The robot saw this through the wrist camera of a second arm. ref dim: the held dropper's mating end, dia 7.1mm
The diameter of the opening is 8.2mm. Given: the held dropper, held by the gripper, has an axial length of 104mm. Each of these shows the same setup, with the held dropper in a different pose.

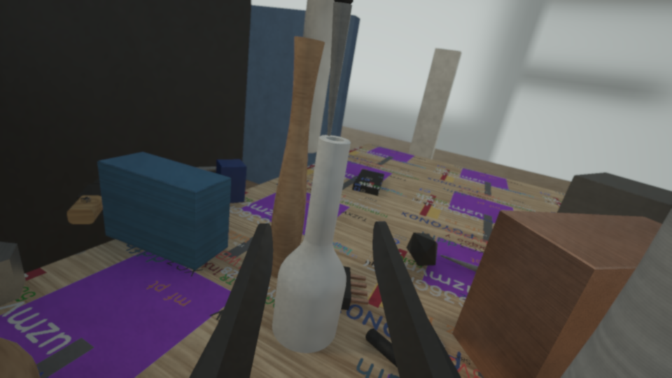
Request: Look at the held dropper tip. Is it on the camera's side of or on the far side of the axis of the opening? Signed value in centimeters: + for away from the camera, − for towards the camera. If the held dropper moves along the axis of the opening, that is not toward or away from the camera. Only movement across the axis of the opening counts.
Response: -0.2
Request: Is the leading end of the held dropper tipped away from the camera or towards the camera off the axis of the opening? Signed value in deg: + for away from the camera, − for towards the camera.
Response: 4.7
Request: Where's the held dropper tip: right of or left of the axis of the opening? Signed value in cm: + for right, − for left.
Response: -0.3
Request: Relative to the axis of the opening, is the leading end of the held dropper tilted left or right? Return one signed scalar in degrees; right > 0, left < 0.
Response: 2.7
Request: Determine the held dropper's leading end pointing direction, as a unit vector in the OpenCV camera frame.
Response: [-0.11, 0.90, 0.43]

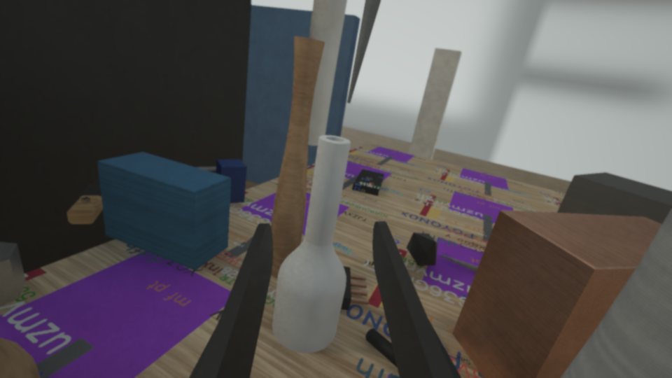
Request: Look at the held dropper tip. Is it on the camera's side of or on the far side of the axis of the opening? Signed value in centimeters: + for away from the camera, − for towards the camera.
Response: -0.2
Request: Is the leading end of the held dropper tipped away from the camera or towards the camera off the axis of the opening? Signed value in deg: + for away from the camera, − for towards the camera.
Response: 4.9
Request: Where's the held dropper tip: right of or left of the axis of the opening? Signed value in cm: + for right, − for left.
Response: 0.3
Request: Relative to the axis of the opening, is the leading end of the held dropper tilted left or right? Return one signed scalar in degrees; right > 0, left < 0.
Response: -3.7
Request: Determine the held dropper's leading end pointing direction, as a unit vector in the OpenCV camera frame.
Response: [-0.22, 0.88, 0.43]

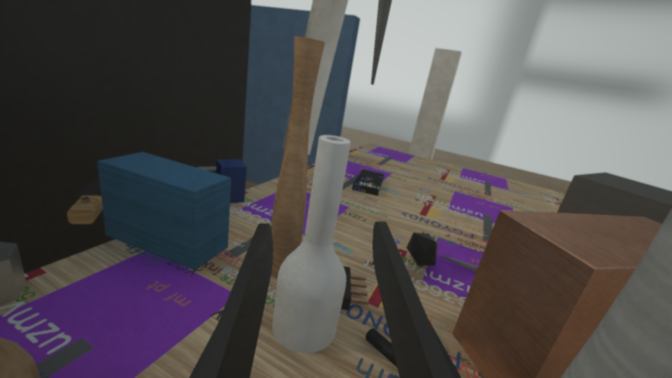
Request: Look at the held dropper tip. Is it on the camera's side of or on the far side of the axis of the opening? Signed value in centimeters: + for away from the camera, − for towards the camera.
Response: -0.3
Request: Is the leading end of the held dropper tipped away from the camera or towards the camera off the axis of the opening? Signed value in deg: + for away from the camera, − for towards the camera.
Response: 16.4
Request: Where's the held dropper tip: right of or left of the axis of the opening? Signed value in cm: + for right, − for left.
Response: 1.1
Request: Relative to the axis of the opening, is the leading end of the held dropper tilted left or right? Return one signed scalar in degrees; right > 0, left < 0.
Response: 2.9
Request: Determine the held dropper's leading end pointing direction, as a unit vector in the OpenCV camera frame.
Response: [-0.08, 0.80, 0.60]

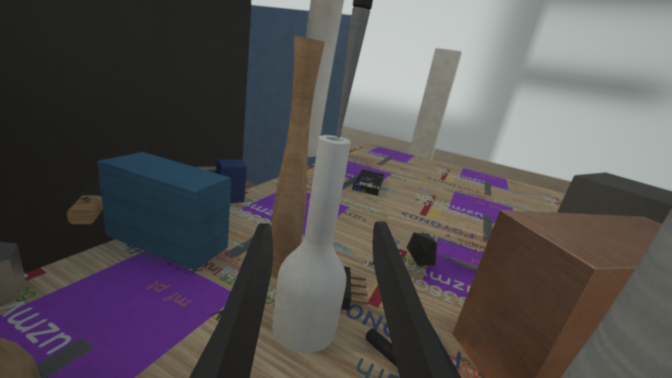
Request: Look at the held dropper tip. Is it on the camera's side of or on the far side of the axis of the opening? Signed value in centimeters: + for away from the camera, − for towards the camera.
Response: -0.2
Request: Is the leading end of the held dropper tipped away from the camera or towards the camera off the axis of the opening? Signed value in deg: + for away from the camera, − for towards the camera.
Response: -1.3
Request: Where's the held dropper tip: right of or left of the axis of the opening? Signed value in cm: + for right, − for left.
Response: 0.1
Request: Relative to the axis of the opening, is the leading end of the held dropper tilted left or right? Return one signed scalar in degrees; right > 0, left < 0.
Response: -0.8
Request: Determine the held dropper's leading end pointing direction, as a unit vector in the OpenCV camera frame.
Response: [-0.18, 0.93, 0.33]

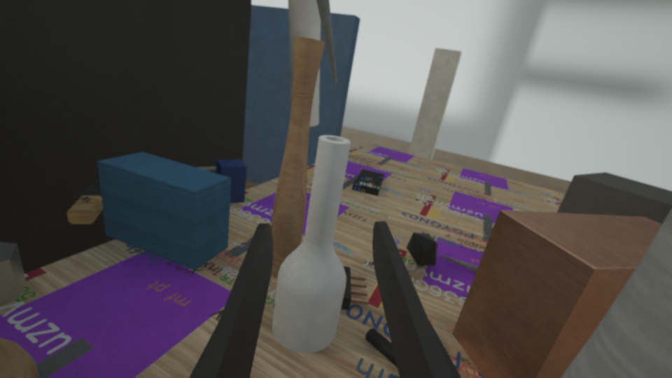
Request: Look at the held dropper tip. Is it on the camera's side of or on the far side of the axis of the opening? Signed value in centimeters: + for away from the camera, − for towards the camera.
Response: 0.4
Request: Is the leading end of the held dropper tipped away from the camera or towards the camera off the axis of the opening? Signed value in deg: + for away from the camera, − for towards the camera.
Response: 10.3
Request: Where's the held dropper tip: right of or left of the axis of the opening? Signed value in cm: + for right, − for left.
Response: -0.4
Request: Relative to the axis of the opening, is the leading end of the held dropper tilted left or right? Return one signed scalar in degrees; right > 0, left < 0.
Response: 17.9
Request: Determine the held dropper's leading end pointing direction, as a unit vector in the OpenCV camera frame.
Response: [0.16, 0.85, 0.50]

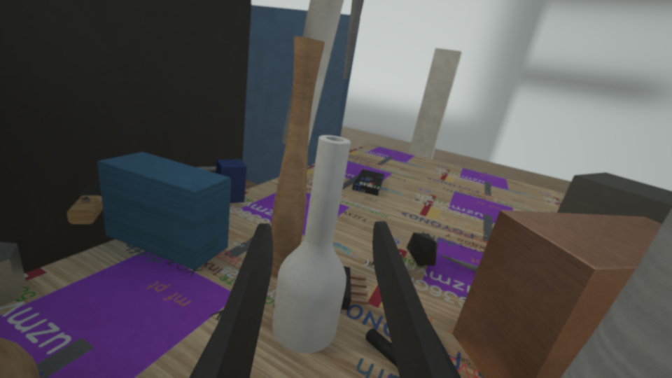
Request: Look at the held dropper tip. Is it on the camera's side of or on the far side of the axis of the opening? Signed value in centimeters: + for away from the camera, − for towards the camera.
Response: 0.0
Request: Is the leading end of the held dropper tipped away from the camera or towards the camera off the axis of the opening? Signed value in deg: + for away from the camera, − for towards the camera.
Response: 0.0
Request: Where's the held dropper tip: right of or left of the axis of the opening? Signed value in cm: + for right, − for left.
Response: 0.0
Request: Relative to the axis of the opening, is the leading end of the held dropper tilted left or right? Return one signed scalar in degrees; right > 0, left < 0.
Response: 0.0
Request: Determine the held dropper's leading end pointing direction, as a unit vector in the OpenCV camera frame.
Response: [-0.16, 0.92, 0.35]

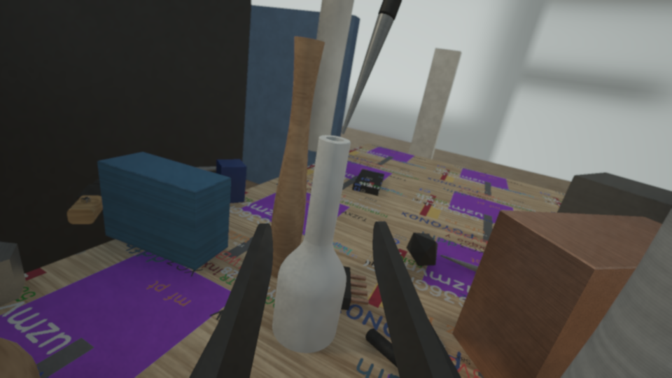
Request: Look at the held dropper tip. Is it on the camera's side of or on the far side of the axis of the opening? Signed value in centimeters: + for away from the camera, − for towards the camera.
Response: -0.4
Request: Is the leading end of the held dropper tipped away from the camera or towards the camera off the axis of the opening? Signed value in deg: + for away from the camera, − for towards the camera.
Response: -14.3
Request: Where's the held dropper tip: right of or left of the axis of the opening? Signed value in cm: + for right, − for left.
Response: 0.3
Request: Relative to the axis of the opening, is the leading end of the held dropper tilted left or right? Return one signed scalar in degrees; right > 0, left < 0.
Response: -11.2
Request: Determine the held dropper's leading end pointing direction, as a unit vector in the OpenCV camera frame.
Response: [-0.35, 0.93, 0.10]
